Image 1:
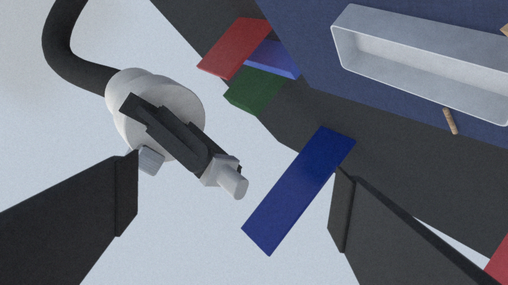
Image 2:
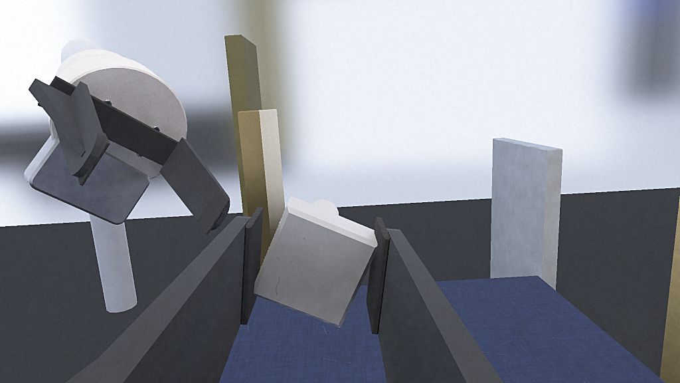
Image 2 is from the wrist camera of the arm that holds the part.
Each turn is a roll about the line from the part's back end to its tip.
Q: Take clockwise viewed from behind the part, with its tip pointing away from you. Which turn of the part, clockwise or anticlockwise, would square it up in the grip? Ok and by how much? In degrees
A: 18° anticlockwise
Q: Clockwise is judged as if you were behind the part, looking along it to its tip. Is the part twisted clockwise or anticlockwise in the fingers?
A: Clockwise
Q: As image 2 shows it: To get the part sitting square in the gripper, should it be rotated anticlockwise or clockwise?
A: Anticlockwise
